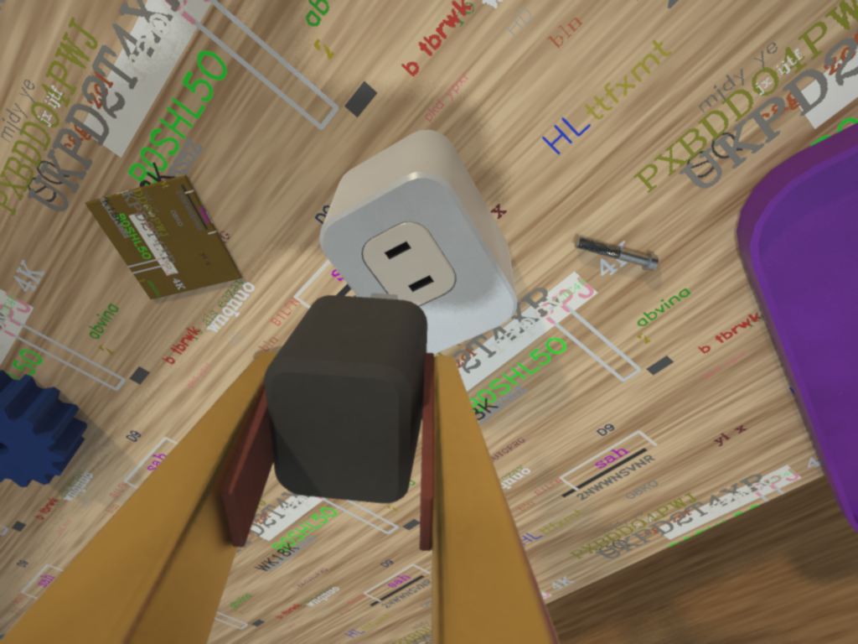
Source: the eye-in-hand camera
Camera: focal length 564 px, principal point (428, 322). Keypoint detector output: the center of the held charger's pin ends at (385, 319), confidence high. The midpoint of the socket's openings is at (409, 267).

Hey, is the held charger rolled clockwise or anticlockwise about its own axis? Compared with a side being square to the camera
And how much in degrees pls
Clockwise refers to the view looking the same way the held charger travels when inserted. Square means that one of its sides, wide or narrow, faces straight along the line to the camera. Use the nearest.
20 degrees anticlockwise

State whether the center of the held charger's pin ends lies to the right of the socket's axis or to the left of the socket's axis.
left

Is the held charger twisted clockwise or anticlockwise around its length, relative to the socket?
clockwise

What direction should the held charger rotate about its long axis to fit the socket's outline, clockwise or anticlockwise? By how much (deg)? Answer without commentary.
32 degrees anticlockwise

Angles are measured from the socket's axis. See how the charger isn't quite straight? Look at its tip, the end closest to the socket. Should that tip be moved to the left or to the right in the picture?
Left

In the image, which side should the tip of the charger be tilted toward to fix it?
Left

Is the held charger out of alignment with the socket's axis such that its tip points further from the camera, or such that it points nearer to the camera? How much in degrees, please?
10 degrees further

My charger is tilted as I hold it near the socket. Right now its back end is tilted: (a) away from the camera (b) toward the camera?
b
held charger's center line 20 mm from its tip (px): (369, 359)
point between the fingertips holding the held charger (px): (358, 374)
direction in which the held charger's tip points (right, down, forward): [0.10, -0.43, 0.90]
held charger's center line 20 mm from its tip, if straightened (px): (376, 373)
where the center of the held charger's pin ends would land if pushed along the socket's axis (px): (393, 263)
